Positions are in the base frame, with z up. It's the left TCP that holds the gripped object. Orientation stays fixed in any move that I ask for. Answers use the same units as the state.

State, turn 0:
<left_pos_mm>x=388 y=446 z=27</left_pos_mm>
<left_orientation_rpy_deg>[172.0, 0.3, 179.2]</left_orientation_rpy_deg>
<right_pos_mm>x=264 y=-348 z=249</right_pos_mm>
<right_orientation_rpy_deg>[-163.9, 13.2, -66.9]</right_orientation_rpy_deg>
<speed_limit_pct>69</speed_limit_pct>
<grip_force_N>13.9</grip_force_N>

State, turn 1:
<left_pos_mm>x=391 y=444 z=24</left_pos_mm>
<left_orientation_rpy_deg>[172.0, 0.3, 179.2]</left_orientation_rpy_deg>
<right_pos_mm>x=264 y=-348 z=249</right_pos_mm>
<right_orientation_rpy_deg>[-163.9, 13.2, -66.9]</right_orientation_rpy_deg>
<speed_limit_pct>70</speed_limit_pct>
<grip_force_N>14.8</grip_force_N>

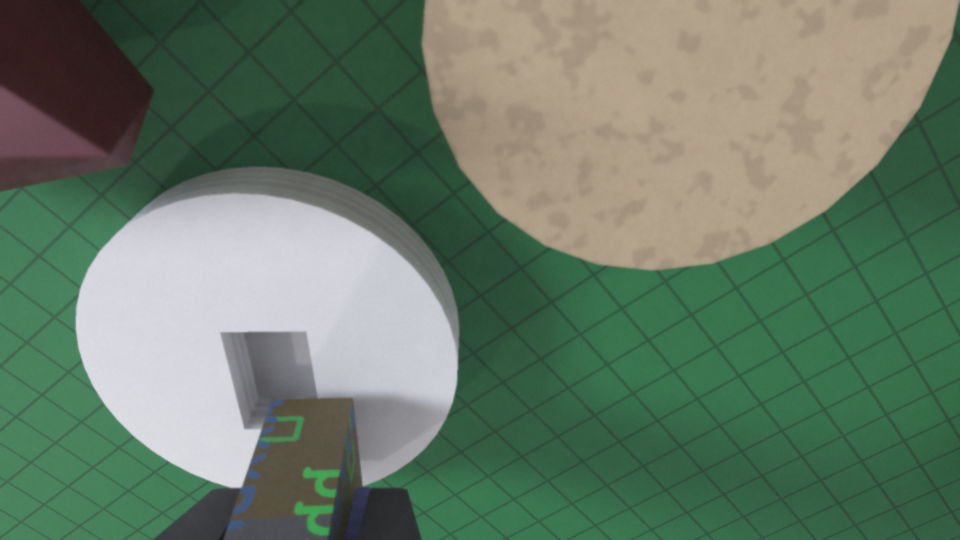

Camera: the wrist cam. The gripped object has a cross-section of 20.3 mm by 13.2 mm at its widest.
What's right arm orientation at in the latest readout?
[-163.9, 13.2, -66.9]

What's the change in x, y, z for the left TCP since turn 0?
x=3 y=-2 z=-3

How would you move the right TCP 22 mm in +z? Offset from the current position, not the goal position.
x=0 y=0 z=22
